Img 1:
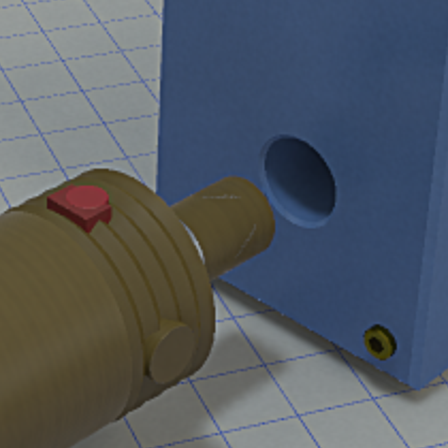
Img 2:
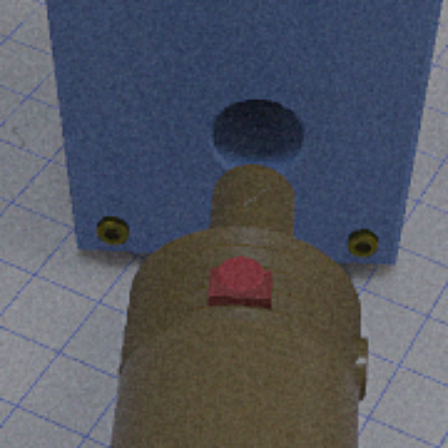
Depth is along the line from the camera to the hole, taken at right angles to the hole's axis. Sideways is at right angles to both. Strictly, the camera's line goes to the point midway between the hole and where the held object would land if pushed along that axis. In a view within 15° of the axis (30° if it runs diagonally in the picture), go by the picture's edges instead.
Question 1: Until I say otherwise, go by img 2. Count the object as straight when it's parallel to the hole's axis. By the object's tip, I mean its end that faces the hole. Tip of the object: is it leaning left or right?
Right.
